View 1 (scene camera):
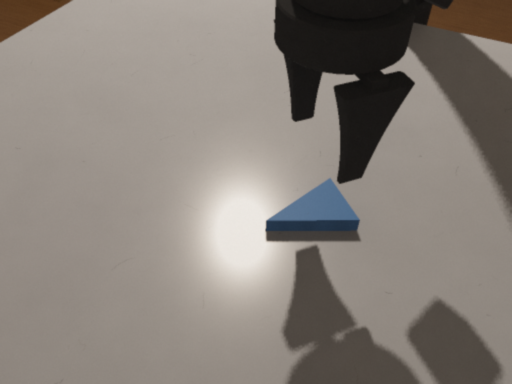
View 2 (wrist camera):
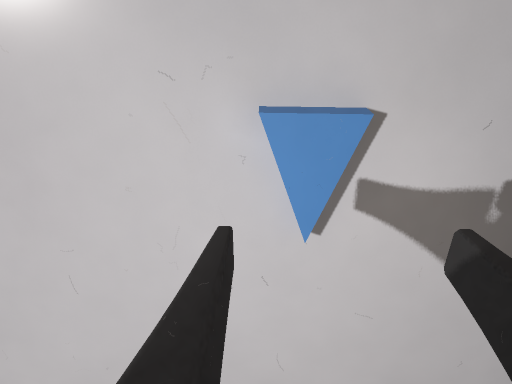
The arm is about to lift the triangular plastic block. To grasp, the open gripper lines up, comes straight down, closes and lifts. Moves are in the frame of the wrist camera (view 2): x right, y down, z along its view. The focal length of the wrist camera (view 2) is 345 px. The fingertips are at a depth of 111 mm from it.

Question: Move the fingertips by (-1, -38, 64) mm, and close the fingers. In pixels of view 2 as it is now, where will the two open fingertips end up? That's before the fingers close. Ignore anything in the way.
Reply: (239, 152) and (375, 153)

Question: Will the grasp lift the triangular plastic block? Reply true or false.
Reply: true
